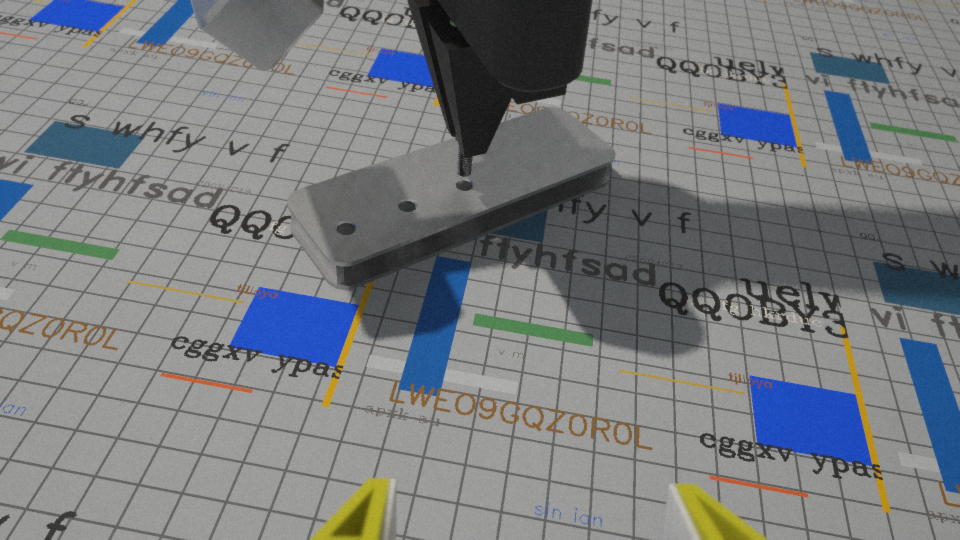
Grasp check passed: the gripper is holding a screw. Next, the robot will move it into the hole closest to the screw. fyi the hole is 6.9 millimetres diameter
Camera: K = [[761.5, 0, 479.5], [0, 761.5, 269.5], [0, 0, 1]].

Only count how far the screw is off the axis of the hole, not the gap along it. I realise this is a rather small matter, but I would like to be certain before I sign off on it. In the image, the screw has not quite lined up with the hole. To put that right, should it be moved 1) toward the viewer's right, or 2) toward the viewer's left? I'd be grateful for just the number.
1
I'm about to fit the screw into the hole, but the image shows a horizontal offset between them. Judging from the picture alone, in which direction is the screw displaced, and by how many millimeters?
Left, 0.6 mm.
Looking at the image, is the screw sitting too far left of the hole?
Yes
